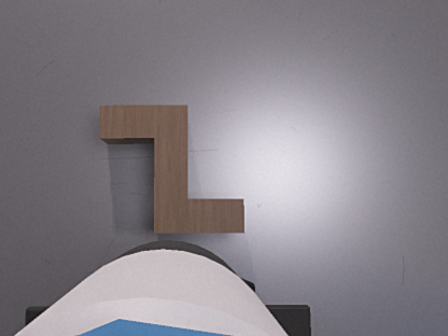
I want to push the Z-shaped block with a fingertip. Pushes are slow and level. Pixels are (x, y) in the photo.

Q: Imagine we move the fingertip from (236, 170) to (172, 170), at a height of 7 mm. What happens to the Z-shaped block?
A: It slides along with almost no turn.
